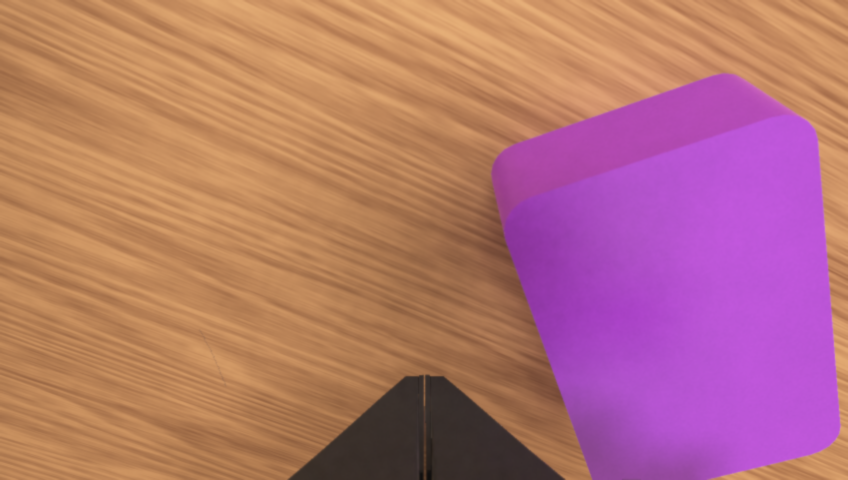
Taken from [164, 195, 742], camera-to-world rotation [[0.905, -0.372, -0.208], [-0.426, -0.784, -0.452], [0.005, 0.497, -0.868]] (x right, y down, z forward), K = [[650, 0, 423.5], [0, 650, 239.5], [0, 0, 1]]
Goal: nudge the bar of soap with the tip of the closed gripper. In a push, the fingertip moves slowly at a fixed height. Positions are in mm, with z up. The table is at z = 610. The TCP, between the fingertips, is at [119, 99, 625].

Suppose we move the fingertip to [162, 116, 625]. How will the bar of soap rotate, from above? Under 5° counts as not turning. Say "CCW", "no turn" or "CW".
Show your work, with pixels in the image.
The push goes from [424, 383] to [573, 261].
In the image, it goes mostly right.
The center of mass is at [667, 305]. Projected to the push's height, it's at [670, 311].
The push's line passes above the center of mass.
Pushing right, above the center of mass, turns it clockwise.
Answer: CW
